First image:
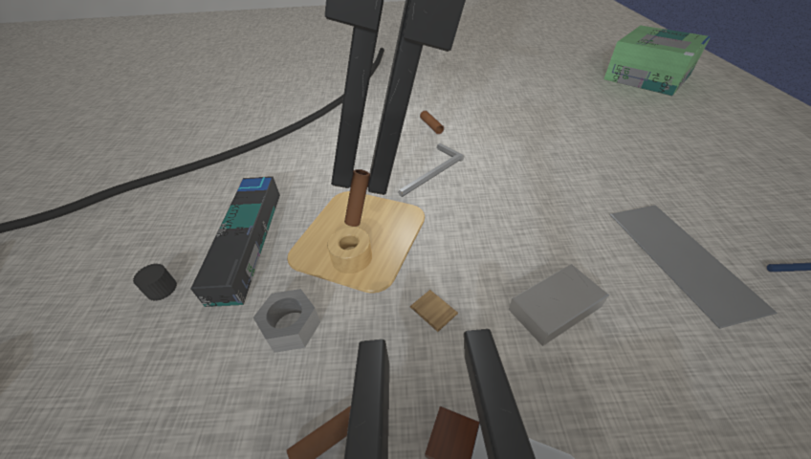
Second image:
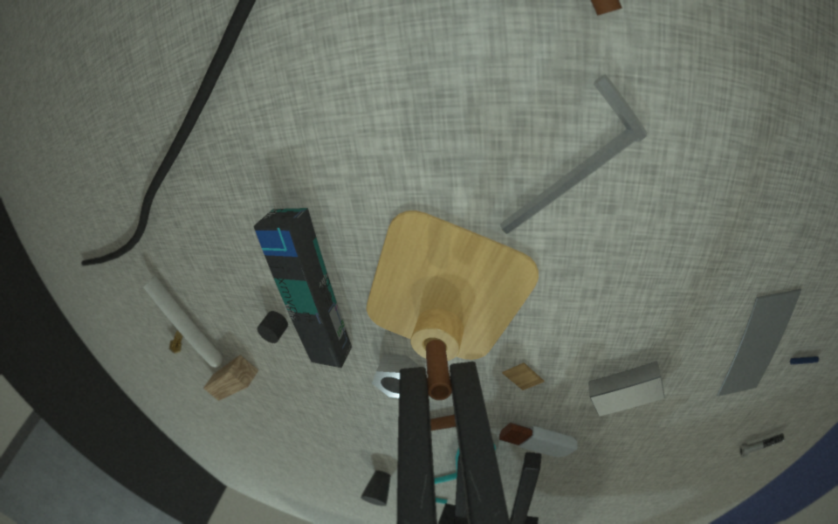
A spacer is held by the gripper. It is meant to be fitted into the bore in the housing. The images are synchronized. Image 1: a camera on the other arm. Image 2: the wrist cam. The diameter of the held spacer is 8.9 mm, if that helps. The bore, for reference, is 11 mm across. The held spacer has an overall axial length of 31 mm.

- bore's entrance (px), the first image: (348, 241)
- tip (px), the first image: (352, 222)
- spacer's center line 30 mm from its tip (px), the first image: (361, 173)
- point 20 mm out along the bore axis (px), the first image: (342, 215)
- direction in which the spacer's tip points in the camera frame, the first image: [-0.23, 0.85, 0.47]
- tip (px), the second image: (435, 347)
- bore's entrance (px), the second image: (434, 346)
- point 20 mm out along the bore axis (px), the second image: (424, 379)
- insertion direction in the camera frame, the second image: [0.24, -0.57, 0.78]
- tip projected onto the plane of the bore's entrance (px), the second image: (439, 335)
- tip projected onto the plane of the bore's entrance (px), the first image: (354, 232)
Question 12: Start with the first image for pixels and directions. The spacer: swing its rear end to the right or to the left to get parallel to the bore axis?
left
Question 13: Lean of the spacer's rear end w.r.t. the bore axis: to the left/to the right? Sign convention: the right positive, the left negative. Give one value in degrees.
19
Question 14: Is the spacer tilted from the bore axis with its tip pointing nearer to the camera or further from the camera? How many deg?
nearer, 12°
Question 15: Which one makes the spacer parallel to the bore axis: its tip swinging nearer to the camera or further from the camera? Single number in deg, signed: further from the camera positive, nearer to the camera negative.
12
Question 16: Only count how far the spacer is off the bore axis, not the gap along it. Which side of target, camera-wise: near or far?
Far.
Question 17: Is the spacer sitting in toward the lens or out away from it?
out
